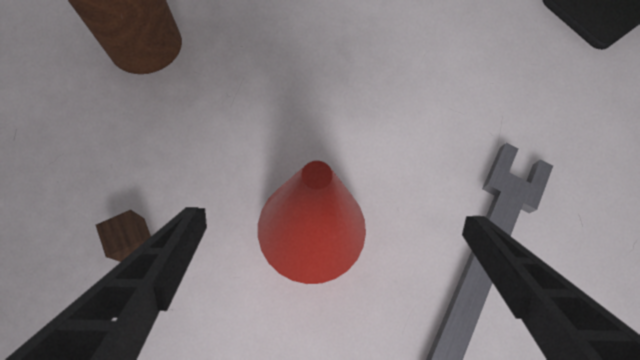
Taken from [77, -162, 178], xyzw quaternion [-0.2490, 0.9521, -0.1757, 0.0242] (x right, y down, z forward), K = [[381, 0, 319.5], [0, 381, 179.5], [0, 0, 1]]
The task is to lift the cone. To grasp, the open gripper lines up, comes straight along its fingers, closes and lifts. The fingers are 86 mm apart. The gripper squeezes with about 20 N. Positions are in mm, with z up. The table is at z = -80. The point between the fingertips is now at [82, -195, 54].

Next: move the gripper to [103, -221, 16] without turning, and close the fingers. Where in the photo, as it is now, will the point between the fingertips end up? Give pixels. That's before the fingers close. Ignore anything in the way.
[316, 172]

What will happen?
It's held firmly, and lifts cleanly.

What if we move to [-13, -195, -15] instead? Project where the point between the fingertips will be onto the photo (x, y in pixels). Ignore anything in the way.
[501, 354]

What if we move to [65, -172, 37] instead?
[345, 312]

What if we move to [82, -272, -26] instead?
[386, 144]

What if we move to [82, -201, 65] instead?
[347, 197]

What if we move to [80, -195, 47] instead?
[341, 229]

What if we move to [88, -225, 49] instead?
[359, 148]

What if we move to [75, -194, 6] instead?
[342, 256]
